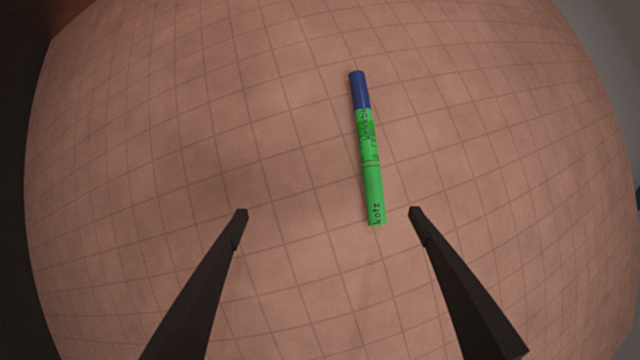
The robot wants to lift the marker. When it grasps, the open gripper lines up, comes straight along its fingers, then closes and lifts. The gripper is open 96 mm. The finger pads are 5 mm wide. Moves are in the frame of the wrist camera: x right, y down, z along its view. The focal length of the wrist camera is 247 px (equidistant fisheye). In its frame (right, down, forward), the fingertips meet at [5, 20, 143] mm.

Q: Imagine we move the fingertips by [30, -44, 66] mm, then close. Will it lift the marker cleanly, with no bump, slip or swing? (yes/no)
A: yes
